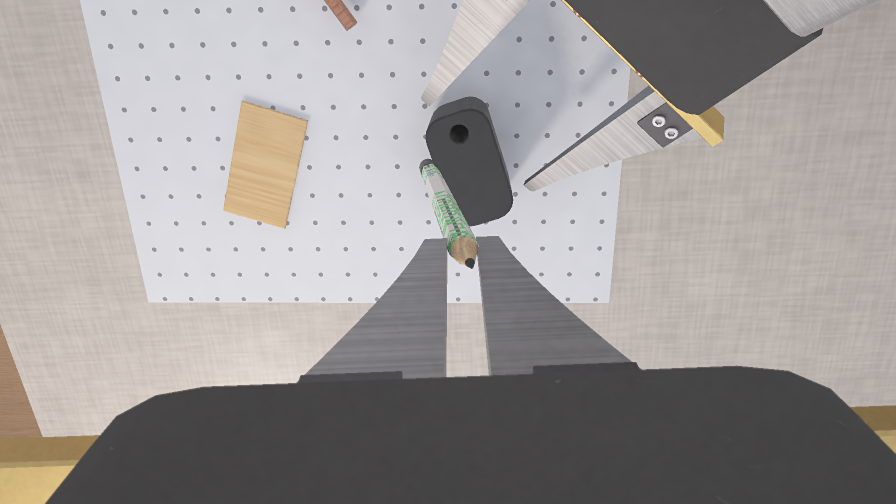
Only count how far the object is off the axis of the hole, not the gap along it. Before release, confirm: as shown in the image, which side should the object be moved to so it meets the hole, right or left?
Right

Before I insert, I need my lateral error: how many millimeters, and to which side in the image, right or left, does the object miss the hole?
14.4 mm, left

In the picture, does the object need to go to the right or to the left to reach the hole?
It needs to go to the right.

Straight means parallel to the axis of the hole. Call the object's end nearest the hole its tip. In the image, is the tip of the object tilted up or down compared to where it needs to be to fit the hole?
down

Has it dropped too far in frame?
Yes

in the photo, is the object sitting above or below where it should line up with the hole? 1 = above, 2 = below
2

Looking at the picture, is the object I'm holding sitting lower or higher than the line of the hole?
lower

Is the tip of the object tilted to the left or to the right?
The tip is tilted to the left.

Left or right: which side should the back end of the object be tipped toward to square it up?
Left

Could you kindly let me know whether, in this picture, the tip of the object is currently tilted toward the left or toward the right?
The tip is tilted toward the left.
